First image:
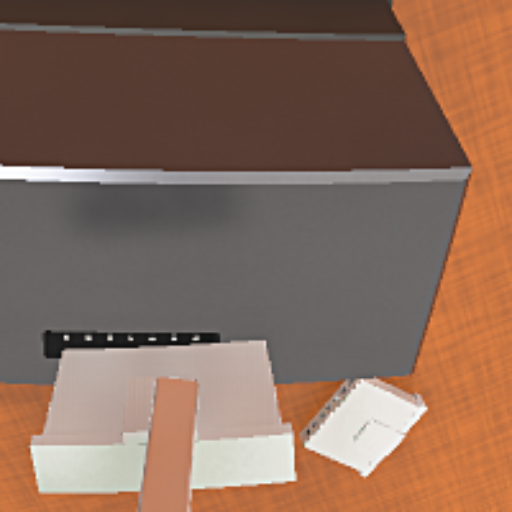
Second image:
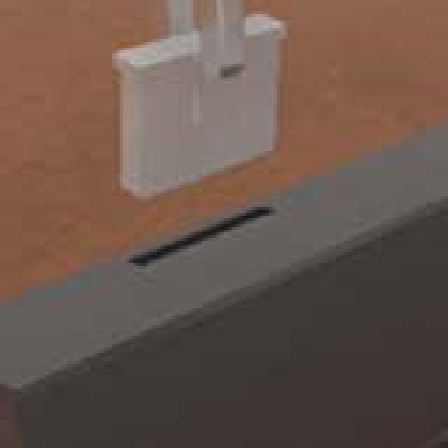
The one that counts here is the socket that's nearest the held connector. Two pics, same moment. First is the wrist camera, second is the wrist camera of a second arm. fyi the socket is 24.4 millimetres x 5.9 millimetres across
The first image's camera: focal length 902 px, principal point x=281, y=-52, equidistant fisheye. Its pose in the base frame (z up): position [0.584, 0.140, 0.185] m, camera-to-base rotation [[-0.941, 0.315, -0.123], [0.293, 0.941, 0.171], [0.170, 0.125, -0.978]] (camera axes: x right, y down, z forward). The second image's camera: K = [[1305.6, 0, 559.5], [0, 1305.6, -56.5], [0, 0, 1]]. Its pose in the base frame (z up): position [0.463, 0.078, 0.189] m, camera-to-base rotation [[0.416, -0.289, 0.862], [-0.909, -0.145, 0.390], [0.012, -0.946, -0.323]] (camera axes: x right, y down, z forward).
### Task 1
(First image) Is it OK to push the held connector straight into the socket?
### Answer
Not yet. Tilt the held connector's back end 3 deg right and 20 deg to the far side, pivoting on its leading end. Roll it 6 deg clockwise, as seen from its back end. Move the held connector 4.2 mm left and 12.1 mm to the far side. Then guide it straight in.
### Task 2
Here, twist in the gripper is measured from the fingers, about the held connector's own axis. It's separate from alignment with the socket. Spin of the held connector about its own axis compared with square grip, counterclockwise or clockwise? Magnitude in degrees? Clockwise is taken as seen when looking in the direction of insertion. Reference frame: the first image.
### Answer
7 deg counterclockwise
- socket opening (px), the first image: x=131, y=346
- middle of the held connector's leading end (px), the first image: x=165, y=365
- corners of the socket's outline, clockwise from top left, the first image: x=41, y=330, x=220, y=332, x=218, y=359, x=44, y=358
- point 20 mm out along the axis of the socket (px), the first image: x=135, y=463
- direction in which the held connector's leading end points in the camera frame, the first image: [-0.11, -0.06, 0.99]
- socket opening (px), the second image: x=203, y=234
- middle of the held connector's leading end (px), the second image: x=200, y=167
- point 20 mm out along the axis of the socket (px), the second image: x=176, y=115
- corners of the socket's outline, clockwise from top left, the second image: x=125, y=261, x=260, y=206, x=278, y=210, x=141, y=266
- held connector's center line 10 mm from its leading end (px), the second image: x=202, y=107
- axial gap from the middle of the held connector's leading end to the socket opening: 13.9 mm
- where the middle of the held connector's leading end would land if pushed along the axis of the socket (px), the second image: x=220, y=254
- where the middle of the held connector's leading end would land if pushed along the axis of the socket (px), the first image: x=160, y=285
